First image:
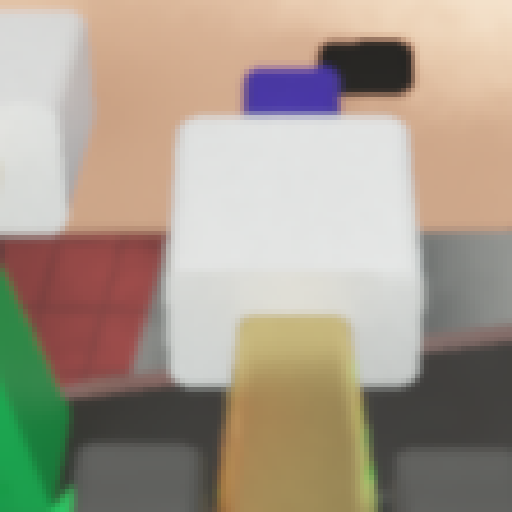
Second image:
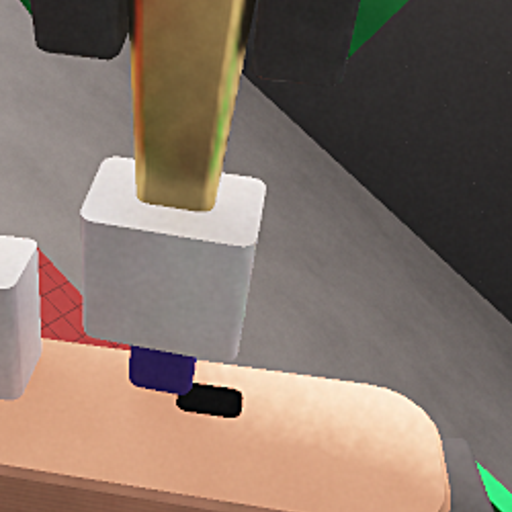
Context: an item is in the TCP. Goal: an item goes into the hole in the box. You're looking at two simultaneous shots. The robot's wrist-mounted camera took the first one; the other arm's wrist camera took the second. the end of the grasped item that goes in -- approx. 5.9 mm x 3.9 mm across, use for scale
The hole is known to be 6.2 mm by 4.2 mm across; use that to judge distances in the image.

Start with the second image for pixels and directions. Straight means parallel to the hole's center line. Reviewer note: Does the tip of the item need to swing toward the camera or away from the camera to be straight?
The tip needs to swing 10° toward the camera.

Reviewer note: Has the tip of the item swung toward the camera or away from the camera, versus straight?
The tip has swung 10° away from the camera.

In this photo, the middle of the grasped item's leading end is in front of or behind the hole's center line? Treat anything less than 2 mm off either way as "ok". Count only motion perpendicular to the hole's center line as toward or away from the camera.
ok

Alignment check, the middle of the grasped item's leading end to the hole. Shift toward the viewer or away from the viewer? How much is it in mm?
0 mm

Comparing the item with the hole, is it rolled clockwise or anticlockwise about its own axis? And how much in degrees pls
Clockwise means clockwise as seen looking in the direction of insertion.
Clockwise, 2 deg

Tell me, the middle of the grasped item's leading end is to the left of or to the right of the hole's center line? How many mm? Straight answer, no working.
Left, 5 mm

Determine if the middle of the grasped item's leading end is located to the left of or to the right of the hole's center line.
Left

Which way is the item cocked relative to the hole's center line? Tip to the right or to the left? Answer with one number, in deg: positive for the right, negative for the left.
-1
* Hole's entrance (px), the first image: (366, 67)
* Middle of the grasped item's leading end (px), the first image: (291, 90)
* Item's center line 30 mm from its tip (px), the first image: (295, 457)
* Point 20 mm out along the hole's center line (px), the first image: (368, 234)
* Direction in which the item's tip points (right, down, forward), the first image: [0.02, -0.59, 0.81]
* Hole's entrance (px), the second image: (209, 399)
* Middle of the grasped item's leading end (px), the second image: (161, 375)
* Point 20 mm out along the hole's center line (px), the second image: (228, 217)
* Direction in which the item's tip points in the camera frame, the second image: [-0.03, 0.75, 0.66]
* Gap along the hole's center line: 2 mm
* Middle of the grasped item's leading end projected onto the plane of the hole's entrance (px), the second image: (160, 394)
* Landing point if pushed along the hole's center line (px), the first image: (292, 73)
